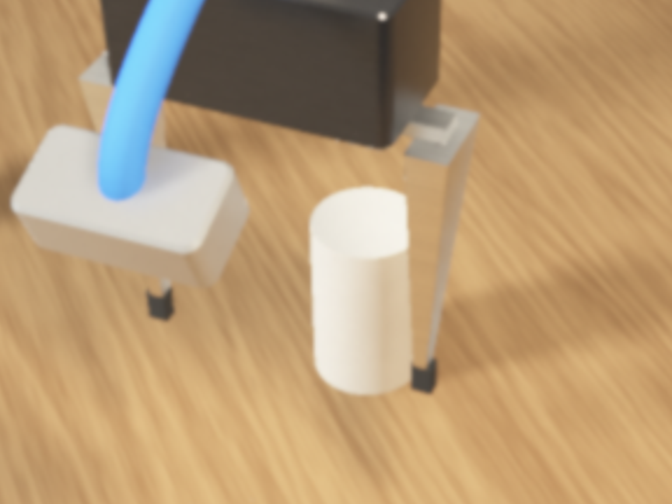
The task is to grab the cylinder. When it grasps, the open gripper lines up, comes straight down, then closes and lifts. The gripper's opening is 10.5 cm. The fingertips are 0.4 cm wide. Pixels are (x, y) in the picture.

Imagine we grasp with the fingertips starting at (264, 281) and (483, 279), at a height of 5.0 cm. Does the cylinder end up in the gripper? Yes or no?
Yes
